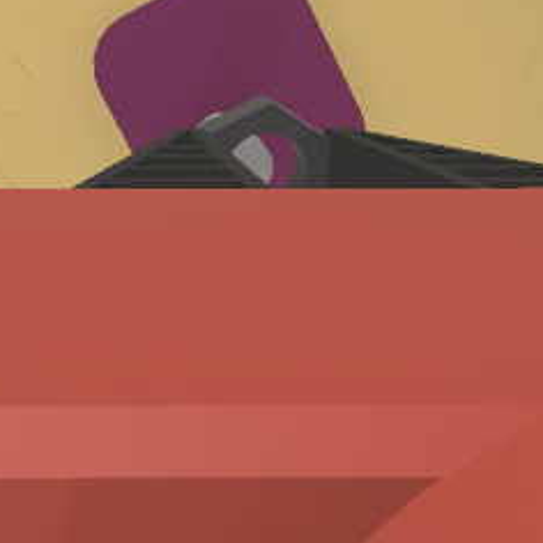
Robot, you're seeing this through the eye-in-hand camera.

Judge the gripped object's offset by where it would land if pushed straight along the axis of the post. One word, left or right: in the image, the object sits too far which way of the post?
right
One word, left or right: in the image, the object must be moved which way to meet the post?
left
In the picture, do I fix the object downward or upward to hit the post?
Fix it downward in the picture.
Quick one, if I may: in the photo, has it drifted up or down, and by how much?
Up, 3 mm
